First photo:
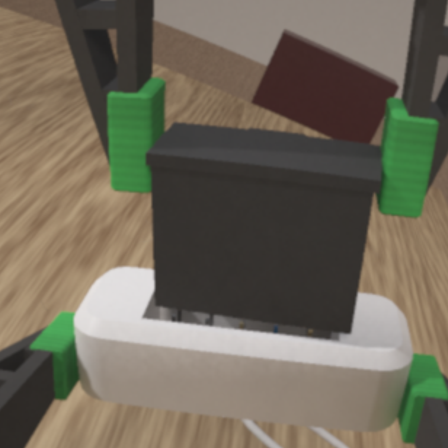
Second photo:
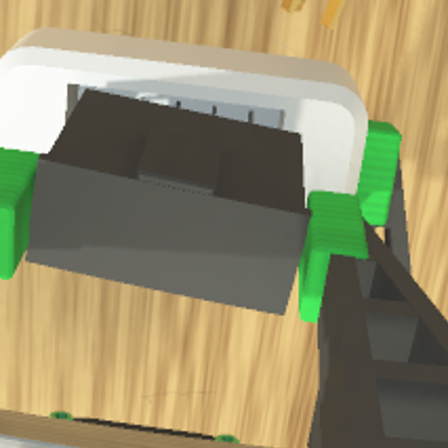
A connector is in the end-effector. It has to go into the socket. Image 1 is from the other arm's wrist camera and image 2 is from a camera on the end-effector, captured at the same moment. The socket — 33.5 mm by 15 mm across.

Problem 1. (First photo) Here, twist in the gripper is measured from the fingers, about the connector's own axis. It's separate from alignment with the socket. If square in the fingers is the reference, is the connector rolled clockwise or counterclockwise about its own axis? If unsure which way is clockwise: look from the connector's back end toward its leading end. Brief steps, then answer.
Across its leading end, its midline runs from (167,284) to (353,311)
Square in the fingers, that would run from (165,288) to (353,306)
So it's rolled about 5° clockwise
Final answer: clockwise

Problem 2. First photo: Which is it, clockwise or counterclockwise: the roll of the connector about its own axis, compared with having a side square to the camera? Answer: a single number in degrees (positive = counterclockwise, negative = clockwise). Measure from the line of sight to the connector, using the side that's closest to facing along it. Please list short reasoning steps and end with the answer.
Across its leading end, its midline runs from (167,284) to (353,311)
Square to the camera, that would run from (164,291) to (352,303)
So it's rolled about 8° clockwise
Final answer: -8

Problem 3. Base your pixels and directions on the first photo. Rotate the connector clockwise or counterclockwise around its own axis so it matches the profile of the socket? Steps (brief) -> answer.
Across its leading end, its midline runs from (167,284) to (353,311)
Matched to the socket, that would run from (165,288) to (353,306)
So it's rolled about 5° clockwise
Final answer: counterclockwise

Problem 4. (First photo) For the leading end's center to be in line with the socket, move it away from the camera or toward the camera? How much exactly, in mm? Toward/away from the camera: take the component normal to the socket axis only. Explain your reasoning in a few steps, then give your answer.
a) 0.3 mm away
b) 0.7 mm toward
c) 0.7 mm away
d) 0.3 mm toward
The first photo: leading end at (258,297), socket at (244,306)
The second photo: leading end at (185,153), socket at (171,142)
Let g be the gap along the axis, d the offset away from the first photo's camera, and s the offset to the right in the first photo
s ≈ 2.4 mm
In the first photo it looks 1.8 mm out along the axis: 0.85 g + 0.52 d - 0.01 s = 1.8
In the second photo it looks 1.1 mm out along the axis: 0.35 g - 0.92 d - 0.17 s = 1.1
Solving: g = 2.6 mm, d = -0.7 mm
Final answer: c

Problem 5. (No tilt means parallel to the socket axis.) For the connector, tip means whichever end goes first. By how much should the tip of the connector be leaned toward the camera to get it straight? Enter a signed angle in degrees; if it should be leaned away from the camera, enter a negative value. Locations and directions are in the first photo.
3°

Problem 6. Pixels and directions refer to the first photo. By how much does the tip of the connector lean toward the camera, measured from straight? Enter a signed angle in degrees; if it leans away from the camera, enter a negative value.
-3°
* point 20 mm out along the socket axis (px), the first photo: (252,201)
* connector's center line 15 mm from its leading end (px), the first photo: (263,220)
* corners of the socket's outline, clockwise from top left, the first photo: (159,276), (337,296), (339,341), (141,318)
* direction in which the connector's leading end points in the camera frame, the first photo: [-0.08, 0.83, 0.56]
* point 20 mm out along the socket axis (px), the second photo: (158,192)
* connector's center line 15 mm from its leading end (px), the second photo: (174,196)
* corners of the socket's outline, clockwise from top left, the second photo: (67,83), (285,110), (272,200), (61,173)
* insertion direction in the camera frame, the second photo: [0.02, -0.32, 0.95]
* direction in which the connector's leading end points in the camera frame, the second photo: [0.05, -0.37, 0.93]
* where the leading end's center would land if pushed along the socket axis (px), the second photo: (186,148)
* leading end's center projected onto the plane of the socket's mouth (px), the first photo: (257,309)

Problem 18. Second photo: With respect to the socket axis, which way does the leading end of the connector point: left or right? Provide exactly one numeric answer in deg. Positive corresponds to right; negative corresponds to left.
1
